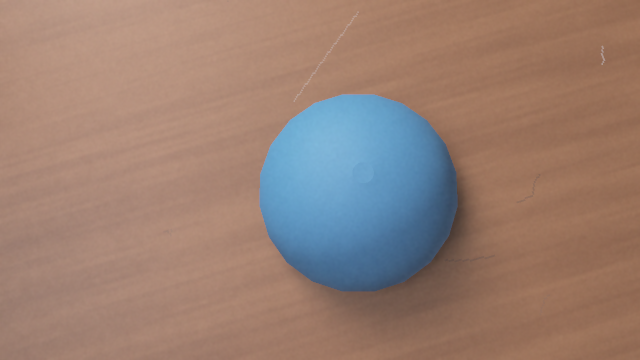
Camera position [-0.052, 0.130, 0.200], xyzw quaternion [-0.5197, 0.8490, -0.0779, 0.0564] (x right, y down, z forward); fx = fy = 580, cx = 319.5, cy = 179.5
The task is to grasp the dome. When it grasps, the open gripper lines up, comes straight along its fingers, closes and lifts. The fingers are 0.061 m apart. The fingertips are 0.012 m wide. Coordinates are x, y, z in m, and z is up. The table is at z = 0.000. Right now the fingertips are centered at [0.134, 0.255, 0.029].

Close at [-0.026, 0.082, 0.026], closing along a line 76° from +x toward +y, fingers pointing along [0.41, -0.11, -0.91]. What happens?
A finger hits the dome on the way in.
